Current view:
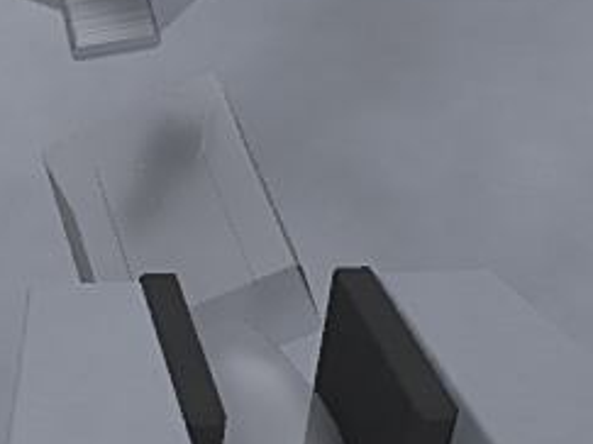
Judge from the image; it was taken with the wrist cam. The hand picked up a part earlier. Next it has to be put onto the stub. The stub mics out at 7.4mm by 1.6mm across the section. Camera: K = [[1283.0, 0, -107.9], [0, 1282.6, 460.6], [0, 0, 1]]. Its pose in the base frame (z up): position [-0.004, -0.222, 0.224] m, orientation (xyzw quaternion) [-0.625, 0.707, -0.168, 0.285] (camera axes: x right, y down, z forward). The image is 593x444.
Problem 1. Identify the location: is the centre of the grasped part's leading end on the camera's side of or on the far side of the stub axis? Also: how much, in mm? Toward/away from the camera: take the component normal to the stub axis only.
far side, 0.1 mm
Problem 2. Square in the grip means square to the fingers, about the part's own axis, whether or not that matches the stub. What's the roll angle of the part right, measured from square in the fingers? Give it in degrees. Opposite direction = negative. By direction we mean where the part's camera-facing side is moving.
-24
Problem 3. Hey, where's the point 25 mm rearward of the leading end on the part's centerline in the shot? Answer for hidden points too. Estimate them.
(234,397)
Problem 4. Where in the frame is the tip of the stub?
(116,47)
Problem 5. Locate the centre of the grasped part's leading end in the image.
(141,143)
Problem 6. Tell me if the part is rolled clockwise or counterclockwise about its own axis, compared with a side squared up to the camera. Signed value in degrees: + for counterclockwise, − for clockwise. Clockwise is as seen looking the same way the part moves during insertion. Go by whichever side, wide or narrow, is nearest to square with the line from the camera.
3
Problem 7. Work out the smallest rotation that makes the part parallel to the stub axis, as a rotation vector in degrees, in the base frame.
[0, -1, -4]
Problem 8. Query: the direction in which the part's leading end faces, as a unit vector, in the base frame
[0.99, 0.07, 0.08]
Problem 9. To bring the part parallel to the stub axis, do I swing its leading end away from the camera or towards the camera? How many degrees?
towards, 1°
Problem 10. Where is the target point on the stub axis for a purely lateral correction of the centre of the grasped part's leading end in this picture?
(140,143)
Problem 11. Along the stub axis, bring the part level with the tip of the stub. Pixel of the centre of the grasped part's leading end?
(117,48)
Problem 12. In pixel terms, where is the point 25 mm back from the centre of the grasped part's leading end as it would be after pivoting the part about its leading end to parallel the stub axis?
(207,406)
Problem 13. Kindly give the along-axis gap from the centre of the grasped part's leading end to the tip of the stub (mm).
11.1 mm
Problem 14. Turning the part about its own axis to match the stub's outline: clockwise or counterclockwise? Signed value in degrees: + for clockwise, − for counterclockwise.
18
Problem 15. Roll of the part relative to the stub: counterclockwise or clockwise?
counterclockwise
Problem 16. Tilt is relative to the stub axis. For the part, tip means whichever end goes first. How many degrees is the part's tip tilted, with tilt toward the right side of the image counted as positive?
-4°
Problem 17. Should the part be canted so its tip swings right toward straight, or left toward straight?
Right
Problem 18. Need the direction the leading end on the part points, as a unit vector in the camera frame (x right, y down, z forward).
[-0.14, -0.82, 0.56]
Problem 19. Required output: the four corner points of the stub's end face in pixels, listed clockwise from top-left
(72,47), (160,32), (160,47), (72,62)
